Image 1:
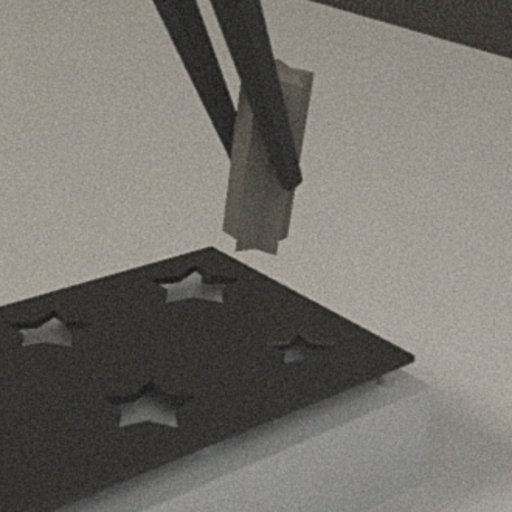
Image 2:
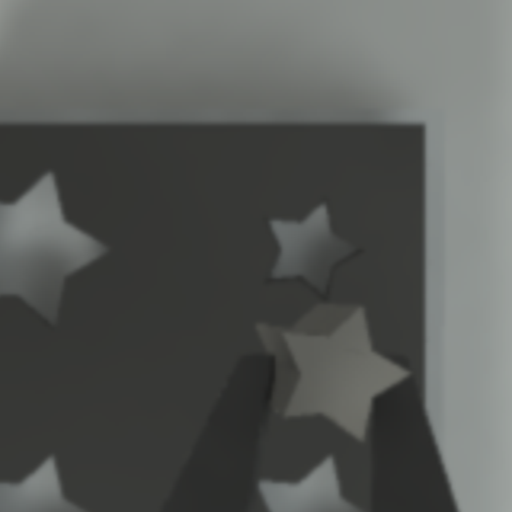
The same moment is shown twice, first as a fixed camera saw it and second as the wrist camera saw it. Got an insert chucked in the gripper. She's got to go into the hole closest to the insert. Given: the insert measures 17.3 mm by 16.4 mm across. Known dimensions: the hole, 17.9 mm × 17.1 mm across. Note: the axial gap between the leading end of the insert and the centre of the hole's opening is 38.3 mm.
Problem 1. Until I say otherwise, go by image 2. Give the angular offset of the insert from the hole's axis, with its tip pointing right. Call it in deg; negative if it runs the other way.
-10
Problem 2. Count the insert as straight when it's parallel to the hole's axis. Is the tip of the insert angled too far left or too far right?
Too far left
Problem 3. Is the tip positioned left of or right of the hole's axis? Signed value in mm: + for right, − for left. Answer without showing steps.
0.8
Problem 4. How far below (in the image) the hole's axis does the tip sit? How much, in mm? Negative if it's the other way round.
18.0
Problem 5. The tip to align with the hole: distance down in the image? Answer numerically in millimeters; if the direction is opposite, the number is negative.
-18.0
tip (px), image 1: (255, 239)
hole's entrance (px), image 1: (302, 348)
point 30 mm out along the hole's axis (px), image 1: (305, 251)
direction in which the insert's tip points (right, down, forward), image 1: [-0.14, 0.80, 0.58]
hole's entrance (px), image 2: (308, 249)
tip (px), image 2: (301, 357)
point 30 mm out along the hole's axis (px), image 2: (298, 246)
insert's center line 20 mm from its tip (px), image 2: (316, 363)
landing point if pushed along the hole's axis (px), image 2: (313, 344)
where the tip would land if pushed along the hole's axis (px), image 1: (254, 368)
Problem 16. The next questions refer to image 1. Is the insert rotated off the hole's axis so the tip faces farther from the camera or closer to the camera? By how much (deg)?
7 degrees farther
